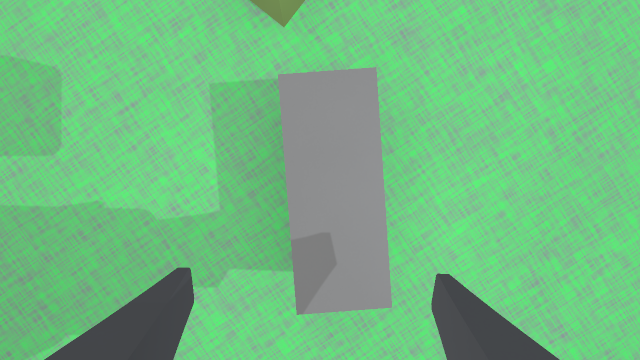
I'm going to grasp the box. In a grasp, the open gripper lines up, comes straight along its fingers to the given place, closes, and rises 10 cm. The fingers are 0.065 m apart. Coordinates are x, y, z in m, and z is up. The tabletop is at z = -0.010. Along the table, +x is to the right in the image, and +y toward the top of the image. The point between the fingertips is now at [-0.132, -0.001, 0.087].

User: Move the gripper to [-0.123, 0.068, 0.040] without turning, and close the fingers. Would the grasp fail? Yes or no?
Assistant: No

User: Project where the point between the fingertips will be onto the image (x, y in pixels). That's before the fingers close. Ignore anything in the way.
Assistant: [335, 65]

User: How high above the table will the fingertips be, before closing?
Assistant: 0.050 m
